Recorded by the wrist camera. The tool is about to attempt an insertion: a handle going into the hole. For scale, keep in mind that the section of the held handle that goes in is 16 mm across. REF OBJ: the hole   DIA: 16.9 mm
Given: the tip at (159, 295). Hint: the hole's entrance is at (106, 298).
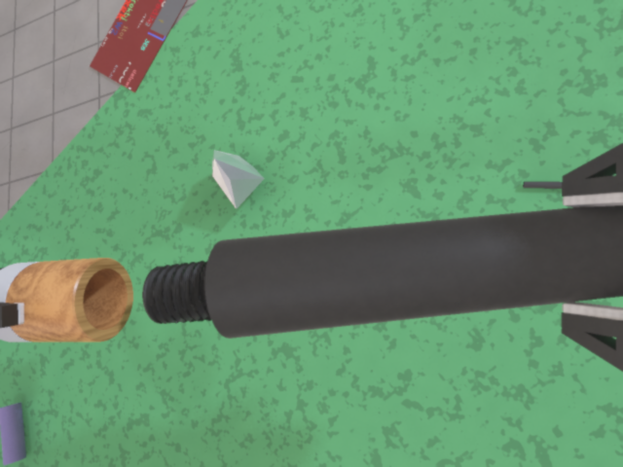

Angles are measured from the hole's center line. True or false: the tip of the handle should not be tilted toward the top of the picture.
False

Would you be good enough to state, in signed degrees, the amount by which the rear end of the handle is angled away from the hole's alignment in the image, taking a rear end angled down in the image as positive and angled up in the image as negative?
-3°

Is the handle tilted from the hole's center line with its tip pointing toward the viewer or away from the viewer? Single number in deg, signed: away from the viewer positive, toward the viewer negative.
1

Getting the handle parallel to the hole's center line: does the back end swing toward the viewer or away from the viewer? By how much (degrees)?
1° away

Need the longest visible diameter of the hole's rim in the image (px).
62

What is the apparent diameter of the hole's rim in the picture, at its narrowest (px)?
44

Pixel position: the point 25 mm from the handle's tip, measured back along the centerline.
(245, 286)

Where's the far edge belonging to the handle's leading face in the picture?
(174, 294)

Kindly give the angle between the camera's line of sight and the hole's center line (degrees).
49

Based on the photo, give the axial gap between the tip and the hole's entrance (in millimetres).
16.2

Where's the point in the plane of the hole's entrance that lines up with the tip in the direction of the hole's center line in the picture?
(108, 296)

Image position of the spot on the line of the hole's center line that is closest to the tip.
(157, 297)
